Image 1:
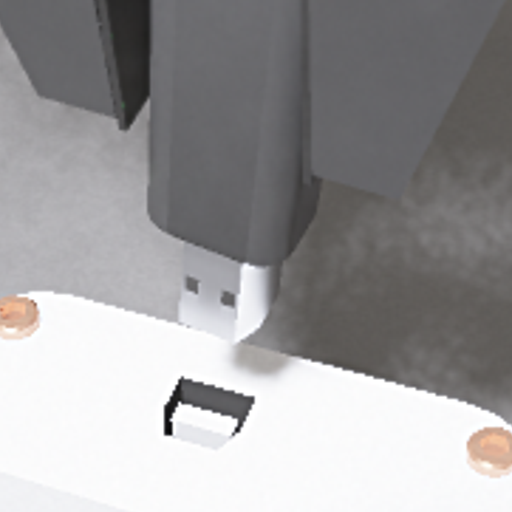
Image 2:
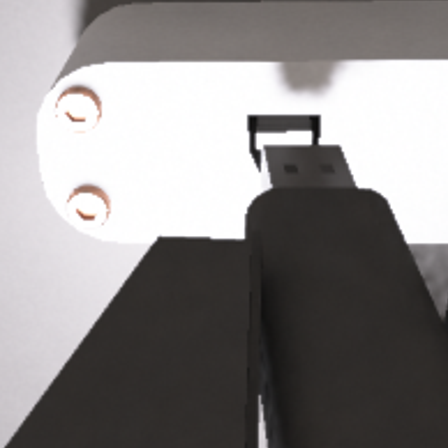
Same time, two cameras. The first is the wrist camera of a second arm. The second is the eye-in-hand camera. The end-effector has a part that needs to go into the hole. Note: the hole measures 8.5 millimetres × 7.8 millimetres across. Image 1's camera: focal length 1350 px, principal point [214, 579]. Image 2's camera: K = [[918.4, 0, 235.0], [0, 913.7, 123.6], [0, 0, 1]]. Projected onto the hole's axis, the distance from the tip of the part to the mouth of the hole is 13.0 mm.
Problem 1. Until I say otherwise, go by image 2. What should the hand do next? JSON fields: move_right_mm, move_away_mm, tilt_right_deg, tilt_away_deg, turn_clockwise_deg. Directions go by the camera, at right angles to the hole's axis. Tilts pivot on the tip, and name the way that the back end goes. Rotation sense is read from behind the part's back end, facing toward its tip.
{"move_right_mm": -1.5, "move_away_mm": 2.6, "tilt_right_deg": -6, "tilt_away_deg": 0, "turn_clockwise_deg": -3}
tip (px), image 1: [223, 308]
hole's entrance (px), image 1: [204, 414]
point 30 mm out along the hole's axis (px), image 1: [189, 179]
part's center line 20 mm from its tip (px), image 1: [239, 138]
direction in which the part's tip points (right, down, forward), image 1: [-0.06, 0.51, 0.86]
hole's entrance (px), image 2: [284, 143]
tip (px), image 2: [299, 175]
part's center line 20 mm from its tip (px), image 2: [329, 285]
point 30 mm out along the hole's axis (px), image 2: [288, 291]
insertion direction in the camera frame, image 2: [0.04, -0.41, 0.91]
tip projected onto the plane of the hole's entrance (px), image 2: [296, 123]
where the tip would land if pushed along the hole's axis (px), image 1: [227, 399]
